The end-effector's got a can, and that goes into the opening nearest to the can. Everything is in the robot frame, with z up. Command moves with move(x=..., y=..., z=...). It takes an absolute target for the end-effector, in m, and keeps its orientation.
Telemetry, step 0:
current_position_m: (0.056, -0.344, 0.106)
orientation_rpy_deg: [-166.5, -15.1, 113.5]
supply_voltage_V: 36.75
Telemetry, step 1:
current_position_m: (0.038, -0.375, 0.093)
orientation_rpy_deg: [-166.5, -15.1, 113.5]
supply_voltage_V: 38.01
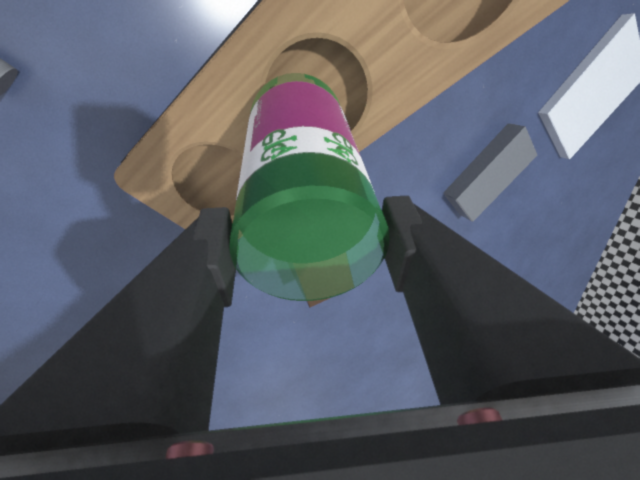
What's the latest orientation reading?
[-166.5, -15.1, 113.5]
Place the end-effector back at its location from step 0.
move(x=0.056, y=-0.344, z=0.106)
